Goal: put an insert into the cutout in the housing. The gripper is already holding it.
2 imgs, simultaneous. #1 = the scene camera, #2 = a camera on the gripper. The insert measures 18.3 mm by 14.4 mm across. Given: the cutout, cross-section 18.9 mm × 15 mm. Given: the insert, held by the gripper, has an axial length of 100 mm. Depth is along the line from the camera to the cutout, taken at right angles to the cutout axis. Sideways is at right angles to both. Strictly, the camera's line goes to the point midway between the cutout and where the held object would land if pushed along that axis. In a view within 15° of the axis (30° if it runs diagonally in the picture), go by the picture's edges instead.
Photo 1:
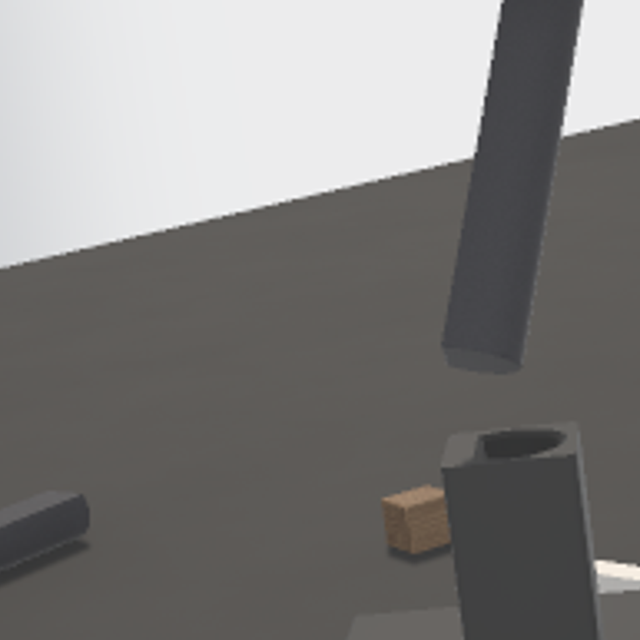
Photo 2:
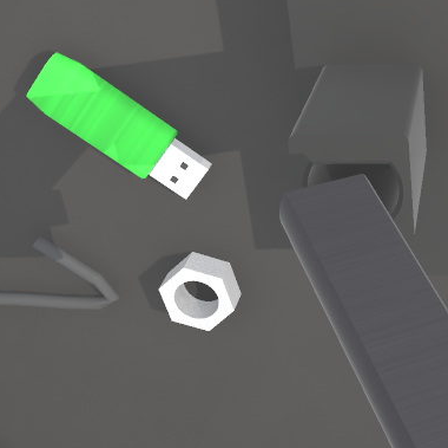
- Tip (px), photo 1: (471, 361)
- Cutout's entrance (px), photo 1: (510, 444)
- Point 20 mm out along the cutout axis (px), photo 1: (497, 337)
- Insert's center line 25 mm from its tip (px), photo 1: (494, 229)
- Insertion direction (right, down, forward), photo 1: [0.14, 0.97, 0.18]
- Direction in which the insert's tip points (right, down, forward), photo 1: [-0.18, 0.96, -0.22]
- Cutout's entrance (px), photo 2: (352, 190)
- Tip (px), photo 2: (326, 203)
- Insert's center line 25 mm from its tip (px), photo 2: (373, 288)
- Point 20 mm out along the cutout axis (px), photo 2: (340, 234)
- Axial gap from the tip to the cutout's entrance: 1.67 cm
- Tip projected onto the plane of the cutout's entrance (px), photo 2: (337, 168)
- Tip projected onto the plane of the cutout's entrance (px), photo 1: (483, 450)
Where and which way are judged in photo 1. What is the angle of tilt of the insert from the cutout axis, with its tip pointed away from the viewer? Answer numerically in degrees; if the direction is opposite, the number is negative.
-24.7
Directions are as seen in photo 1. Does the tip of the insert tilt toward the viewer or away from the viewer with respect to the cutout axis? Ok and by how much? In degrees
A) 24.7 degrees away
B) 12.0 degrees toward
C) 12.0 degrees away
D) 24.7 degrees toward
D
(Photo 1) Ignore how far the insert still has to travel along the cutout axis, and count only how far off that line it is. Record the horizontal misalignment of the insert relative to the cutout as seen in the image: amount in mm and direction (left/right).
5.0 mm left
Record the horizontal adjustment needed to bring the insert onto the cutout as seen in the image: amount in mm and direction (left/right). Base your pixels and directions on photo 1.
5.0 mm right
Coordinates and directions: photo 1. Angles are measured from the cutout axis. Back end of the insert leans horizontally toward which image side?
Right
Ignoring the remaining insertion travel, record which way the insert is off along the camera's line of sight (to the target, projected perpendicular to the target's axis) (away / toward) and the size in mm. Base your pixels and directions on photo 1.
Toward, 2.2 mm
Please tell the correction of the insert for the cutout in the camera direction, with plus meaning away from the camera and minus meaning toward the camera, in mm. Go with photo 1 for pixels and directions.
+2.2 mm
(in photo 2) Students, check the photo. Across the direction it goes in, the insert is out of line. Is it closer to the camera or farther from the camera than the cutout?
Closer
